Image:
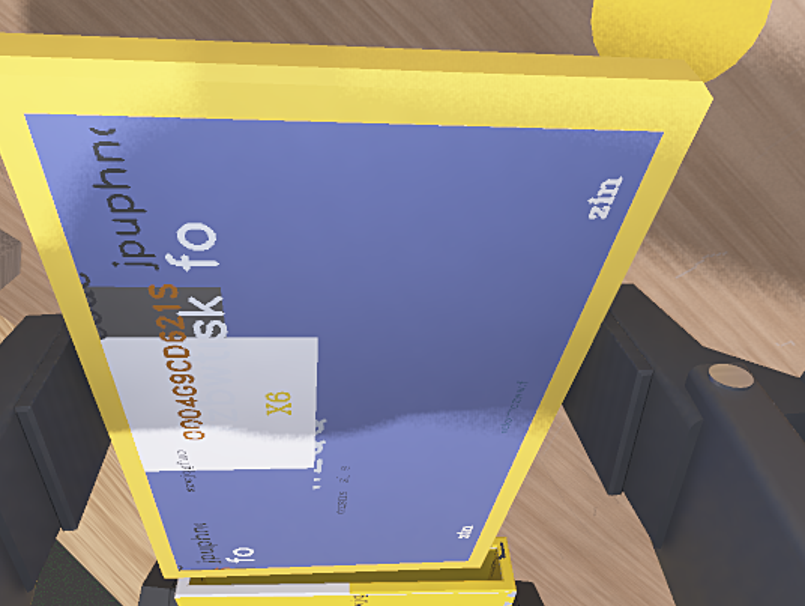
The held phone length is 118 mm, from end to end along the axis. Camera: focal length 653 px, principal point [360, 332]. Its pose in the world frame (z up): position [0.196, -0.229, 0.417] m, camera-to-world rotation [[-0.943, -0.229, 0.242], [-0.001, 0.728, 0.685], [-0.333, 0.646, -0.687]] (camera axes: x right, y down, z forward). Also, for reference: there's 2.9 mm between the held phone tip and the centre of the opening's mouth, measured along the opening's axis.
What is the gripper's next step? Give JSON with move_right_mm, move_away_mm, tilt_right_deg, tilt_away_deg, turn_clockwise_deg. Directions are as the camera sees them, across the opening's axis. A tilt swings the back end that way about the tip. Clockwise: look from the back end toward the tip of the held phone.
{"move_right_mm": 4.6, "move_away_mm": -0.5, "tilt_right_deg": -4, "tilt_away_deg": 3, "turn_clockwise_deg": 3}
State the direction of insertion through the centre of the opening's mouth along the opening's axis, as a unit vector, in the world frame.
[0.00, 1.00, -0.04]
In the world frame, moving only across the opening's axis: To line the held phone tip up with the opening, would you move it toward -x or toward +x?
-x
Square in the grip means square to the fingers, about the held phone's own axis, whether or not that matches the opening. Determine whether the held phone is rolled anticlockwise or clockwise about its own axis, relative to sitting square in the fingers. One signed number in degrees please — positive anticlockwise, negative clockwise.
0
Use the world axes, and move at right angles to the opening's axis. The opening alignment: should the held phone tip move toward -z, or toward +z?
-z
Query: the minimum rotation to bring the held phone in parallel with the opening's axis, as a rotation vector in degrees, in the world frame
[1, 0, 5]
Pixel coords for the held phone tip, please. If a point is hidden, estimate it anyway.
[325, 559]
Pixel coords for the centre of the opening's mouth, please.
[345, 565]
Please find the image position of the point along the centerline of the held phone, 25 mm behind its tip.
[328, 508]
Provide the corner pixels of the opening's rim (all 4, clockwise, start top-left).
[194, 551], [497, 546], [502, 579], [188, 584]
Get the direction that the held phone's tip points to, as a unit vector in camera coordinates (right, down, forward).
[-0.07, 0.67, 0.74]
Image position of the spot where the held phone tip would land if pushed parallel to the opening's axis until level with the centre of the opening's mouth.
[325, 565]
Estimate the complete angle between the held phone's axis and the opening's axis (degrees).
5
